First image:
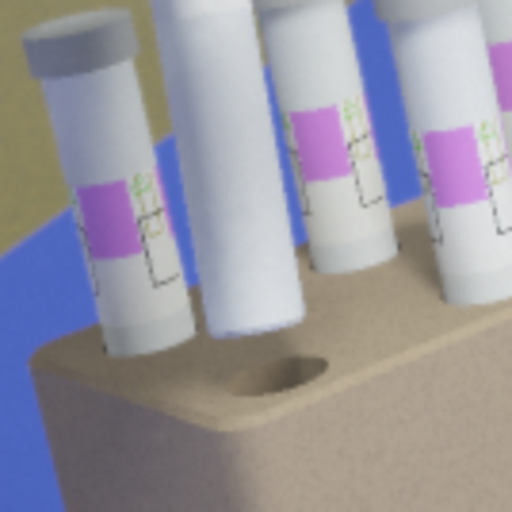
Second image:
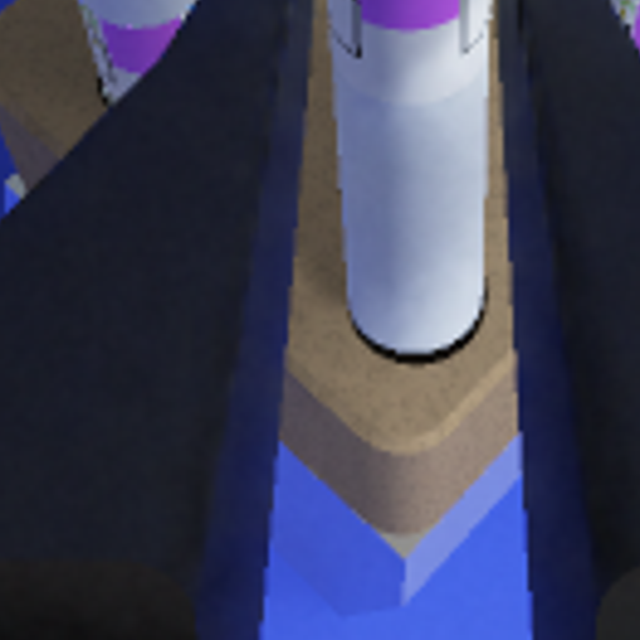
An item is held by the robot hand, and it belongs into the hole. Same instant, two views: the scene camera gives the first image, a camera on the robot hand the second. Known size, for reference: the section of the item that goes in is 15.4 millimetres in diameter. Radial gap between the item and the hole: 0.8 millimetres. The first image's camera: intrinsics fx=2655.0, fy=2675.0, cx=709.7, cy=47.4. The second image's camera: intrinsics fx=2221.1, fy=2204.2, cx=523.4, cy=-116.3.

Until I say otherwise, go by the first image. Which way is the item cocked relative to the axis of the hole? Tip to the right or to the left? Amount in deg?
Left, 3 deg
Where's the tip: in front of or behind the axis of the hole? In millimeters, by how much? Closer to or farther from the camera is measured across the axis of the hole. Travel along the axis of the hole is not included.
In front, 2.8 mm
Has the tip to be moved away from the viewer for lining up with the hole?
Yes
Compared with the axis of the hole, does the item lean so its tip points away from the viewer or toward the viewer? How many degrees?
Toward, 12 deg
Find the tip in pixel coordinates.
[257, 329]
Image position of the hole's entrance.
[276, 376]
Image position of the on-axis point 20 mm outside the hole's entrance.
[249, 258]
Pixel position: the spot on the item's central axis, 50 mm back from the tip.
[203, 17]
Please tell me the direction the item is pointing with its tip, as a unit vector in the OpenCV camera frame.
[0.17, 0.99, 0.01]
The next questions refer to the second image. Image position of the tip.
[415, 297]
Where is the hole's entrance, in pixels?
[416, 295]
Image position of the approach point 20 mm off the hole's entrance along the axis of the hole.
[418, 241]
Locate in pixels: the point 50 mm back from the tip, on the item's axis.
[409, 41]
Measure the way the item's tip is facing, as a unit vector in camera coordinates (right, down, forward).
[-0.03, 0.65, 0.76]
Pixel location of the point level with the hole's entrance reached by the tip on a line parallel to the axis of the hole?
[414, 320]
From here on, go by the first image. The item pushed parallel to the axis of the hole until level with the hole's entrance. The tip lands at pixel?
[270, 383]
